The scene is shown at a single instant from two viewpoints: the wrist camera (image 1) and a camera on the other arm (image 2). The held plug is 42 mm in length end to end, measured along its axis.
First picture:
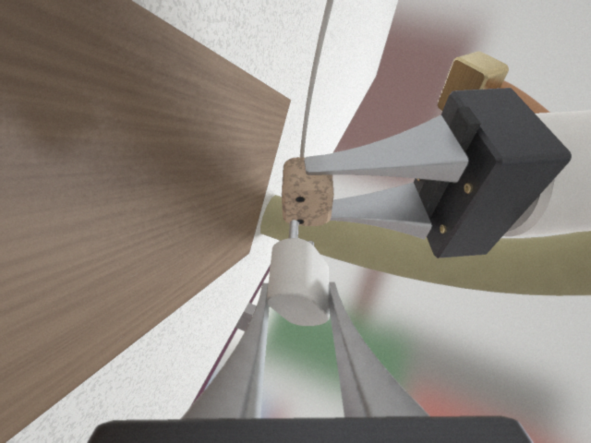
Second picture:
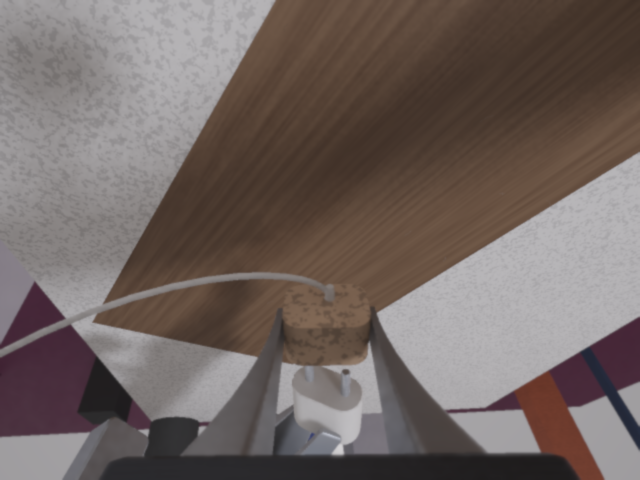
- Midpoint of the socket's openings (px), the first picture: (300, 211)
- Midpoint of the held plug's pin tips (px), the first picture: (302, 232)
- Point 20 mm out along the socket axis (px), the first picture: (299, 241)
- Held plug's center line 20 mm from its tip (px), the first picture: (300, 266)
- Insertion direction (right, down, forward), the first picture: [0.02, -0.80, 0.60]
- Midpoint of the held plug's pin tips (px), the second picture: (326, 364)
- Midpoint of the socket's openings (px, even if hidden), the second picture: (330, 337)
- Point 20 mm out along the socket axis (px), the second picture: (330, 369)
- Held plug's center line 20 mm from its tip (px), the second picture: (326, 392)
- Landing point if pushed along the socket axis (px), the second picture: (326, 340)
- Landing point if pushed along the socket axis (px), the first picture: (302, 209)
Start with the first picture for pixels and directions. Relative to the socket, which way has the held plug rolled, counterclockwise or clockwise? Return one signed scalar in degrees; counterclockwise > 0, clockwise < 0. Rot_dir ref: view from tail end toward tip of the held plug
26
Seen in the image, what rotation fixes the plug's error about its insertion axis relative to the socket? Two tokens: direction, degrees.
clockwise 26
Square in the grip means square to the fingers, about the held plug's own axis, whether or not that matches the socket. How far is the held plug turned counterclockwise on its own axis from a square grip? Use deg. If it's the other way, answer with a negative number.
26
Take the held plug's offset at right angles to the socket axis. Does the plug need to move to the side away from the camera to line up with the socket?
Yes
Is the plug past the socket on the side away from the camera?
No
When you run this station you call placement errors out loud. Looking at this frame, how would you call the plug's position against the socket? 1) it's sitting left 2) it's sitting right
2
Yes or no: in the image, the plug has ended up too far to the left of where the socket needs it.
No
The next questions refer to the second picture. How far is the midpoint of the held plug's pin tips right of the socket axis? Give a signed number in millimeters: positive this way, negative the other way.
-1.5
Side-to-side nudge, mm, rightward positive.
1.5 mm
